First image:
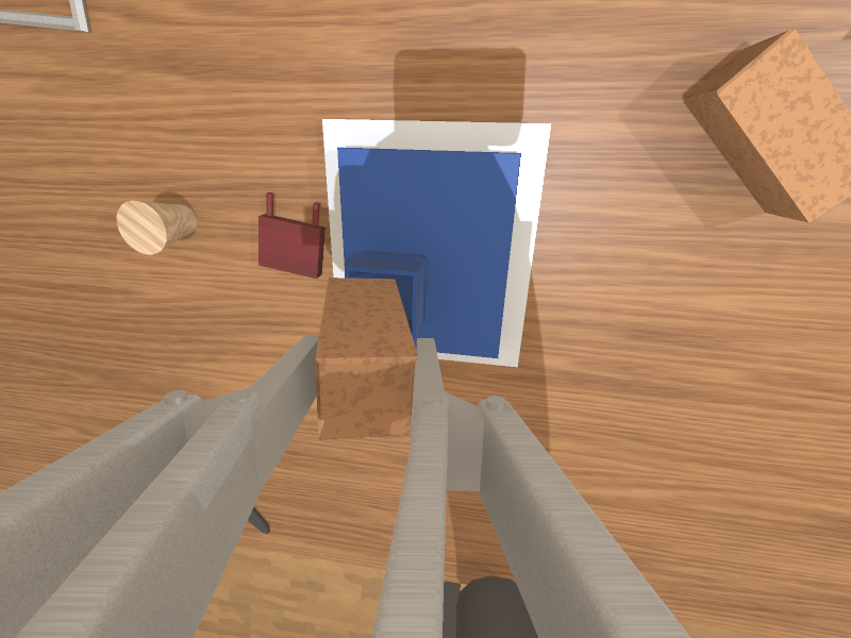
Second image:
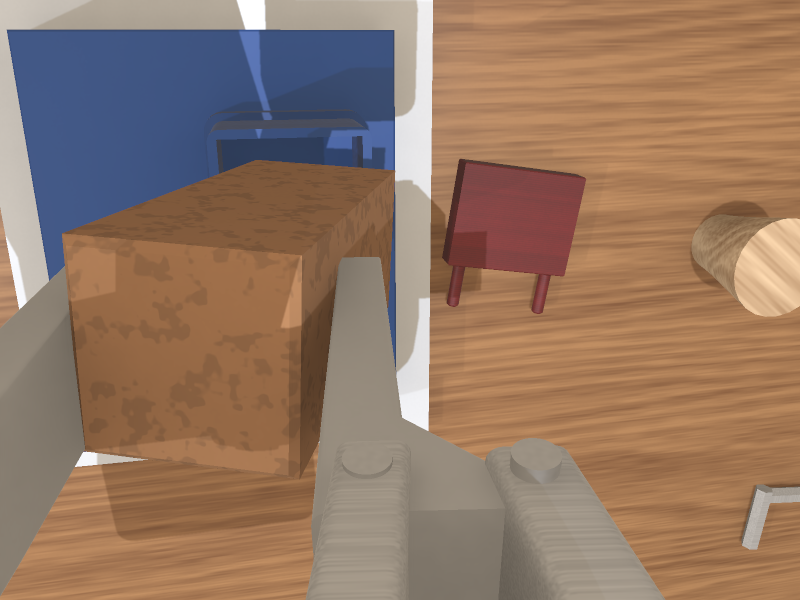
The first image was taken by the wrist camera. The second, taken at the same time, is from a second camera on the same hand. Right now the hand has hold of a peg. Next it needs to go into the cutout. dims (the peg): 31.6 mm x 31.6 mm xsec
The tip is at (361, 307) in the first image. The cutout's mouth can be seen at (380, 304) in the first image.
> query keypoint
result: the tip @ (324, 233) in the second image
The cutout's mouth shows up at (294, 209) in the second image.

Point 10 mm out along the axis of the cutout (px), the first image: (375, 311)
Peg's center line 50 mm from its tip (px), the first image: (364, 358)
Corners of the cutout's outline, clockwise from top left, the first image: (348, 271), (412, 275), (411, 335), (351, 330)
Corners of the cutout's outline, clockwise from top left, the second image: (216, 139), (362, 136), (365, 272), (228, 280)
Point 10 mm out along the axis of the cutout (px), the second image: (296, 218)
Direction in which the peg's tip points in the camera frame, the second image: [0.15, -0.31, 0.94]
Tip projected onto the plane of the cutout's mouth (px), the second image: (320, 220)
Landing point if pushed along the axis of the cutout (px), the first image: (369, 297)
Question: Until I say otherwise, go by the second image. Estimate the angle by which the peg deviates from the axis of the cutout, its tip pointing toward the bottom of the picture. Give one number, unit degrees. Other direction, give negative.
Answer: 1
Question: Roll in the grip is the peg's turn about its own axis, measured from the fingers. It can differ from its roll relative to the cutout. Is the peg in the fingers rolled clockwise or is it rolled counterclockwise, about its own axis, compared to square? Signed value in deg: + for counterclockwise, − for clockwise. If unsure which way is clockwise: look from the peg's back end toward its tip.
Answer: -4
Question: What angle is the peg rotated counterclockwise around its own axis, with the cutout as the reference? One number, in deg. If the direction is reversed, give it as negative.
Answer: -3
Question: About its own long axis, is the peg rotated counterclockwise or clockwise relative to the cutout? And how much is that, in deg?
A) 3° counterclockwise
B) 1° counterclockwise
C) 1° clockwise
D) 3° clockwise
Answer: D
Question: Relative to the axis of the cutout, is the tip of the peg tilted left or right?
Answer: Right
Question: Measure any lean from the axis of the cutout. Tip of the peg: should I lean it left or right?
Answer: Left.
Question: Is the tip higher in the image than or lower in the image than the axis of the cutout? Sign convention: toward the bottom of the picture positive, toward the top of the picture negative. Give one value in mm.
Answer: 3
